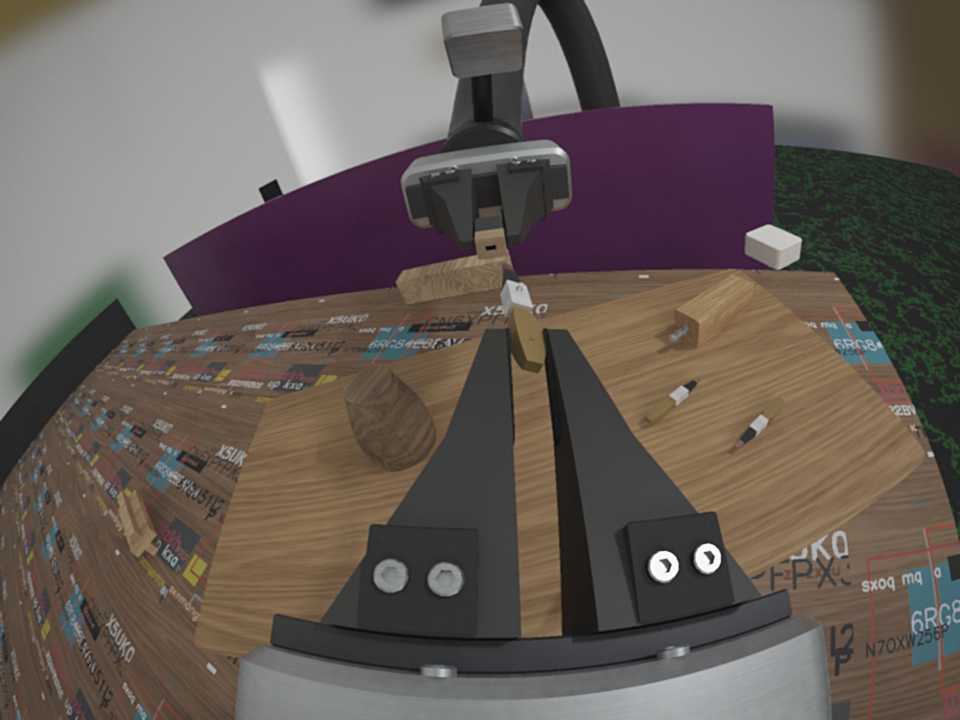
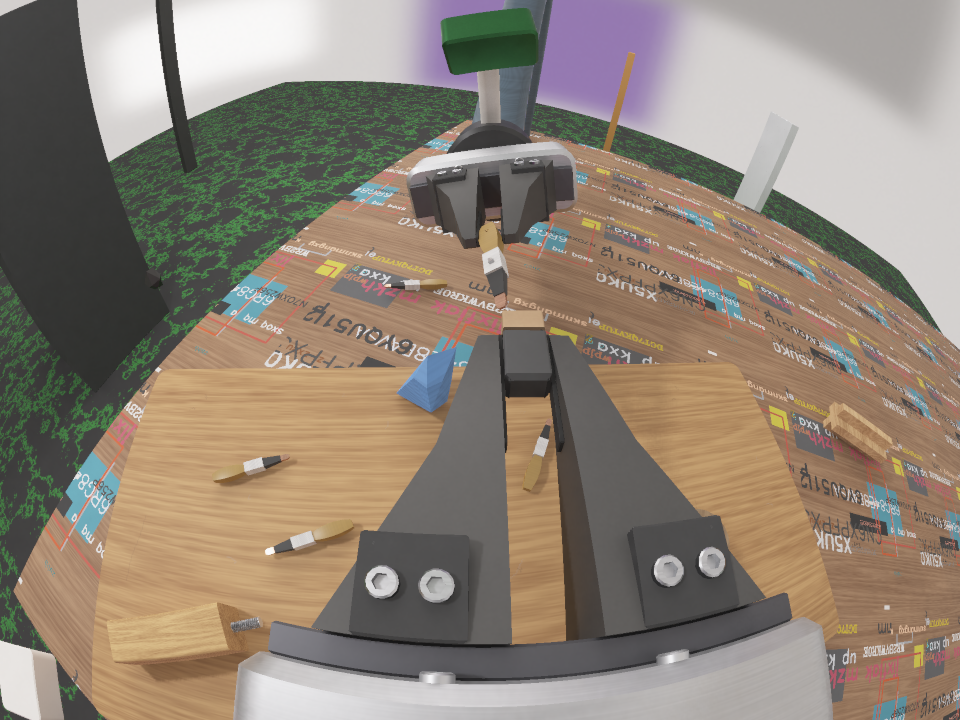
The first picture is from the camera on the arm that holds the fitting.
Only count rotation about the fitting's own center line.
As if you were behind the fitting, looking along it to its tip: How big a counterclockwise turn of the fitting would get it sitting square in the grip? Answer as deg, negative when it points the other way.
20
